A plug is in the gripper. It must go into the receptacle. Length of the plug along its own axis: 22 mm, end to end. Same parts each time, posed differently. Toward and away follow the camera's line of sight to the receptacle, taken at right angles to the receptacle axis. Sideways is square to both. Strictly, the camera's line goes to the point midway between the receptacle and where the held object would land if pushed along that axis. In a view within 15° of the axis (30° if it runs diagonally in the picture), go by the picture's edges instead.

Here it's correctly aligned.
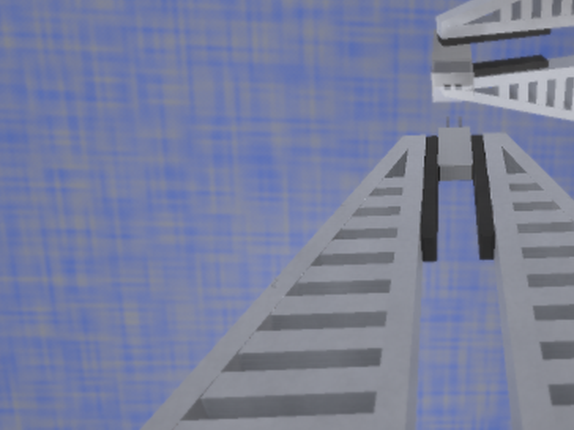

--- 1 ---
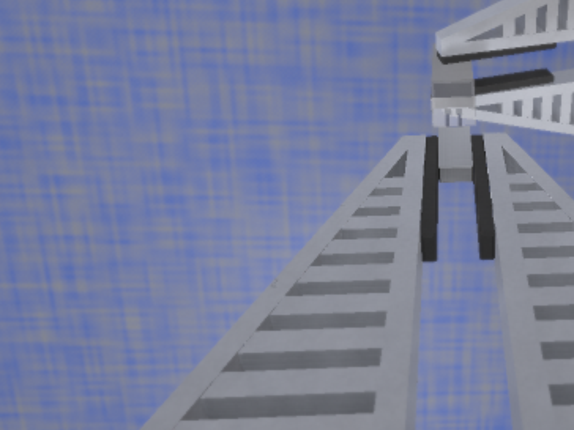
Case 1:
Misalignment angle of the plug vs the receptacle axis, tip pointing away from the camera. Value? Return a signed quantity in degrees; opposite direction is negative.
-1

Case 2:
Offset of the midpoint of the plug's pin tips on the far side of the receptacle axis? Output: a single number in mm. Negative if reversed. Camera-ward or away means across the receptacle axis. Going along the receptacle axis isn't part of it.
-3
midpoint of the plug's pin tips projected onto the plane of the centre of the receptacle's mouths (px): [452, 100]

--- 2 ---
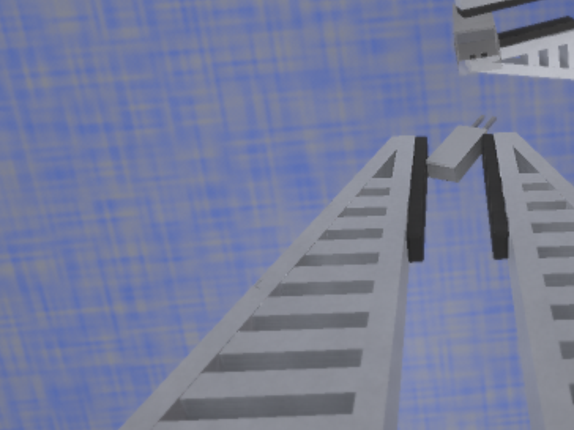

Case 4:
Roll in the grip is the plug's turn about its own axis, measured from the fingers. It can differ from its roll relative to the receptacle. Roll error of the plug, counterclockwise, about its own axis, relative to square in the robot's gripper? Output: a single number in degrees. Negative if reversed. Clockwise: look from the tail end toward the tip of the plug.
5

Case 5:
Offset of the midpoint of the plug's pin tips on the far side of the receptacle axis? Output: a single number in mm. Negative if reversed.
8
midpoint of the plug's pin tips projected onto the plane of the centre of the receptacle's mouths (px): [484, 89]

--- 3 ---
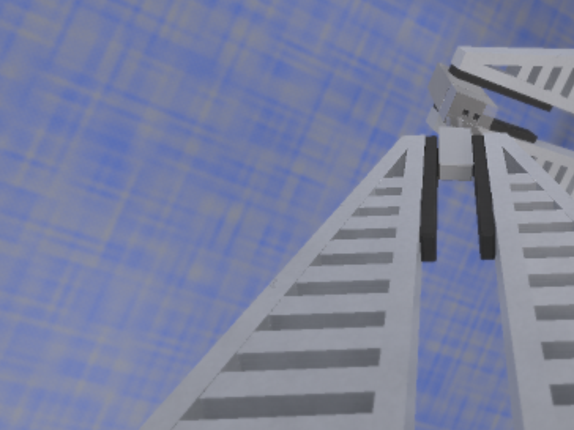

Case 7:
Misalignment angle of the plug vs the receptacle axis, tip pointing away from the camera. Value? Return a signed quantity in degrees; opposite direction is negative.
-5

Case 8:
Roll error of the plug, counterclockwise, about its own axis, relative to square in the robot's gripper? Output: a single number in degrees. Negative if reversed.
-5
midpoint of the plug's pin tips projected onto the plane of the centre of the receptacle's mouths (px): [453, 116]

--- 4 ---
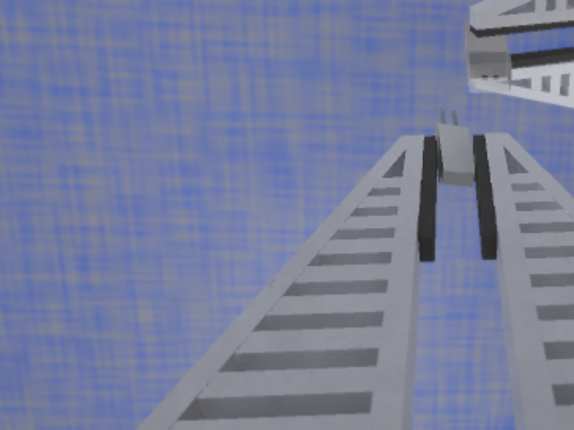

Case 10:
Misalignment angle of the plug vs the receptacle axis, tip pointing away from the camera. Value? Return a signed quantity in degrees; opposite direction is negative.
-9

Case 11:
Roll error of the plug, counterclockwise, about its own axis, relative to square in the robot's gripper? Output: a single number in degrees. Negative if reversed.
-16
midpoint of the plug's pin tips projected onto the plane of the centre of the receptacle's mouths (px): [447, 82]

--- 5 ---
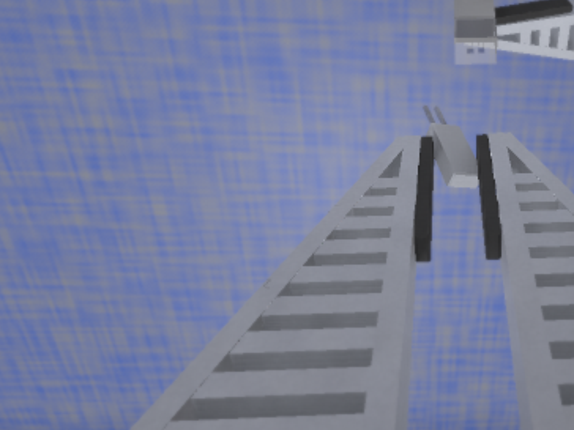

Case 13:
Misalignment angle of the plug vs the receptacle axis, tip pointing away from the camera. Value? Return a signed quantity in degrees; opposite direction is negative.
0

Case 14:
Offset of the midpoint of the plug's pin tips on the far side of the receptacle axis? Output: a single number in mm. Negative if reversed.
-1
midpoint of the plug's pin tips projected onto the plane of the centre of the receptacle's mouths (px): [432, 49]
